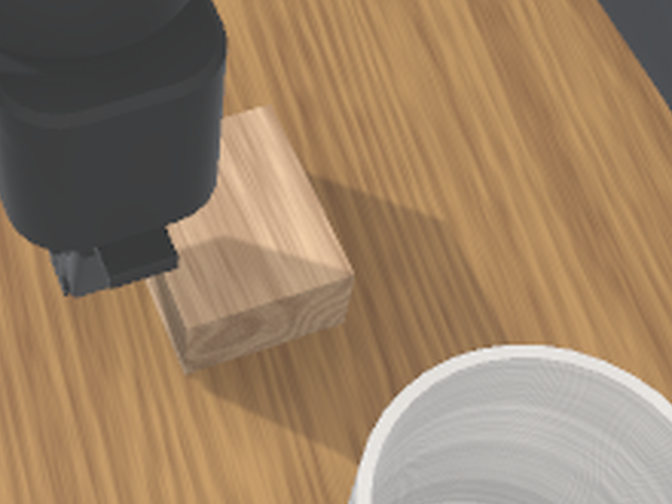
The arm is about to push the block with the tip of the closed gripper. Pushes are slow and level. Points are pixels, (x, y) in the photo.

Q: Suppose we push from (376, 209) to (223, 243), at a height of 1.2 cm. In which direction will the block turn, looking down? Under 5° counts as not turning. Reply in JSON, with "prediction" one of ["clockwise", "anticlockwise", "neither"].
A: {"prediction": "neither"}
